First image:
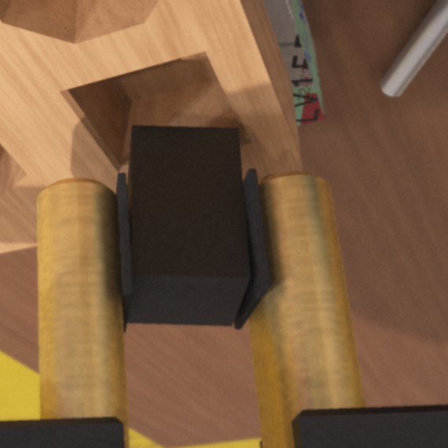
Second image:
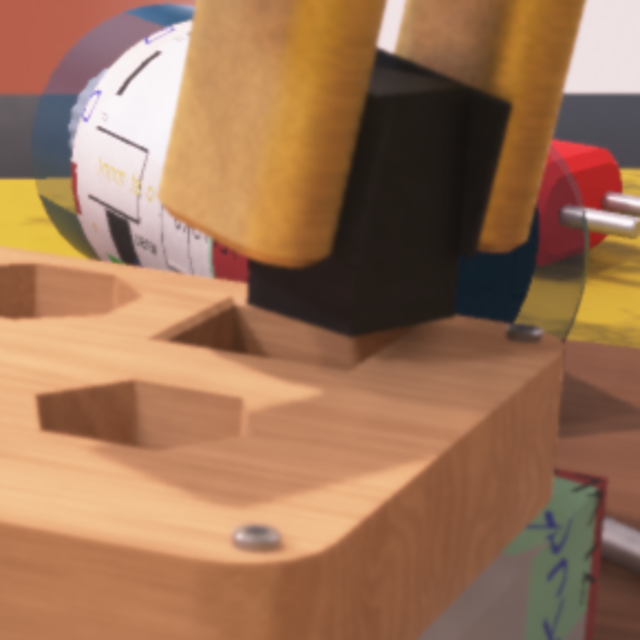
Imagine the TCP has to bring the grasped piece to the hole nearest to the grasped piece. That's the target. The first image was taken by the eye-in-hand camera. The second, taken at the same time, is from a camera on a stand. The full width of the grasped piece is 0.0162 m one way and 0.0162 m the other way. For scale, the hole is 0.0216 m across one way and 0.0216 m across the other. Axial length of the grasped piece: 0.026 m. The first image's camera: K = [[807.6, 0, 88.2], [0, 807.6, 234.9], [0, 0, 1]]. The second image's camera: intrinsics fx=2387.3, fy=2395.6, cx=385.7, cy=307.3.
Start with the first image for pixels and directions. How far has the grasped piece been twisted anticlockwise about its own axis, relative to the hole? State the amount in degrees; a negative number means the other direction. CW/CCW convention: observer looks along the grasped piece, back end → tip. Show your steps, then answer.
Across its tip, its midline runs from [129, 156] to [230, 158]
Matched to the hole, that would run from [132, 168] to [229, 146]
So it's rolled about 24° clockwise
Final answer: -24
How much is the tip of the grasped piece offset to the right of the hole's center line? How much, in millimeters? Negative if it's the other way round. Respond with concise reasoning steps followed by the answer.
Tip at [179, 157], hole at [159, 118]
Gap along the axis ≈ 3.1 mm
Pushed straight in, it lands at [179, 141]
Its miss has a component of 19.6 px to the right
Scale that way ≈ 6.33 px/mm
Offset = 19.6 / 6.33 = 3.1 mm
Final answer: 3.1
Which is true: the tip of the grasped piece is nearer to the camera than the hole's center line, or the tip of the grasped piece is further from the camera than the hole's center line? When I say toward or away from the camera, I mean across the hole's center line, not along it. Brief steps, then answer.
The first image: tip at [179, 157], hole at [159, 118]
The second image: tip at [350, 311], hole at [287, 331]
Let g be the gap along the axis, d the offset away from the first image's camera, and s the offset to the right in the first image
s ≈ 3.1 mm
In the first image it looks 6.3 mm out along the axis: 0.78 g + 0.62 d - 0.01 s = 6.3
In the second image it looks 2.6 mm out along the axis: 0.97 g - 0.16 d + 0.2 s = 2.6
Solving: g = 3.1 mm, d = 6.3 mm
Final answer: Further
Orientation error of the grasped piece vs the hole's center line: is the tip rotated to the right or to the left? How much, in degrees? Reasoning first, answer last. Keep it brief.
Tip at [179, 157]
20 mm back along its center line: [183, 268]
If it were straight, that would be at [183, 268]
The difference has a component of 0.0 px to the right
At about 6.82 px/mm, that's 0.0 / 6.82 = 0.0 mm
Its back end leans asin(0.0 / 20) = 0° that way
Final answer: 0°
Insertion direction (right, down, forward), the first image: [0.03, -0.86, 0.50]
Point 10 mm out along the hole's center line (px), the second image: [292, 242]
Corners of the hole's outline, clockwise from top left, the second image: [156, 338], [235, 297], [411, 324], [343, 368]
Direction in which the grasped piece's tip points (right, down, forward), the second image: [-0.07, 0.97, 0.24]
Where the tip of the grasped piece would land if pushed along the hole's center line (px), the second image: [348, 338]
